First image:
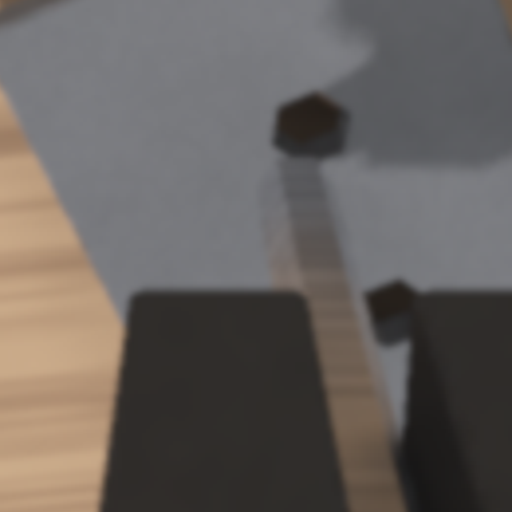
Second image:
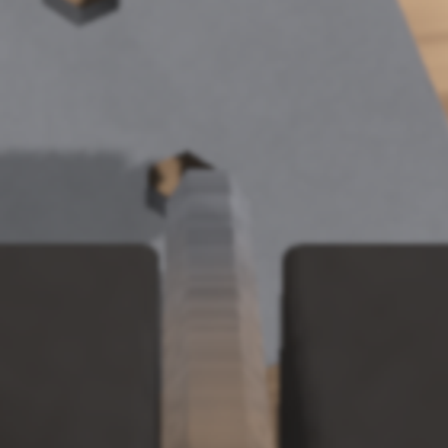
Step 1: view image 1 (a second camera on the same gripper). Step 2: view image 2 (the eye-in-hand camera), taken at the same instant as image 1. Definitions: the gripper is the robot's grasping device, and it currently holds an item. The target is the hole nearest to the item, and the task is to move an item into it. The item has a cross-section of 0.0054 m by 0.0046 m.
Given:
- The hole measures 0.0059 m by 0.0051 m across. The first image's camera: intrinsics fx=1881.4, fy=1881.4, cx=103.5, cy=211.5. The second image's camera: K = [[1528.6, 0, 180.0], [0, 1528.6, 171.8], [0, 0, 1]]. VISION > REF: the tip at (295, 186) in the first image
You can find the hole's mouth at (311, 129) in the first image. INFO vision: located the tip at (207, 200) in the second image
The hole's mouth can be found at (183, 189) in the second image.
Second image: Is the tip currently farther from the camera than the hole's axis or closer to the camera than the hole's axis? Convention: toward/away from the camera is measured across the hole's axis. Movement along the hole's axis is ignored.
Closer
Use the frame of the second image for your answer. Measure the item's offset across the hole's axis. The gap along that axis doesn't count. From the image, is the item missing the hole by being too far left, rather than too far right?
No
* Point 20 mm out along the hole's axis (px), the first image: (344, 262)
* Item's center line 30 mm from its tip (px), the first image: (347, 428)
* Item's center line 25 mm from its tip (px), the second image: (215, 408)
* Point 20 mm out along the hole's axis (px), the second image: (184, 334)
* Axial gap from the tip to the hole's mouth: 6 mm
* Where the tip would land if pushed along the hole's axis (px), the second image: (206, 166)
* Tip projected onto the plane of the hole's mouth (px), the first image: (287, 152)
